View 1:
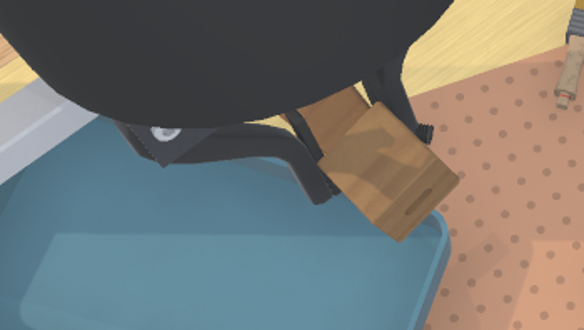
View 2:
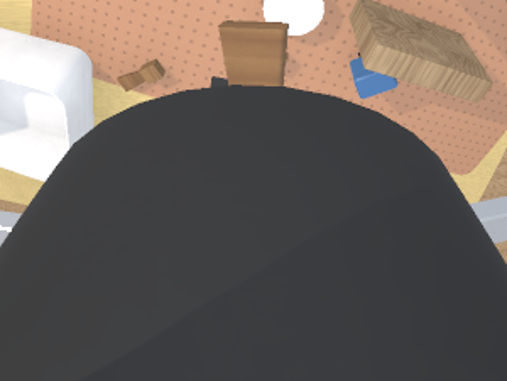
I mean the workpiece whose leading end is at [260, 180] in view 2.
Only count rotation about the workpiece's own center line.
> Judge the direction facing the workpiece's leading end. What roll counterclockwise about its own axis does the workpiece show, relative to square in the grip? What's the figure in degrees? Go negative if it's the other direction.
14
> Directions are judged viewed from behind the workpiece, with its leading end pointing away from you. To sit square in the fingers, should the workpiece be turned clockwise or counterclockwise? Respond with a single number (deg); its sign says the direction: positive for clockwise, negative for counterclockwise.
-14
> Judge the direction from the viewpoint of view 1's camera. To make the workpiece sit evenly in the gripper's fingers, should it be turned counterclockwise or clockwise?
Clockwise
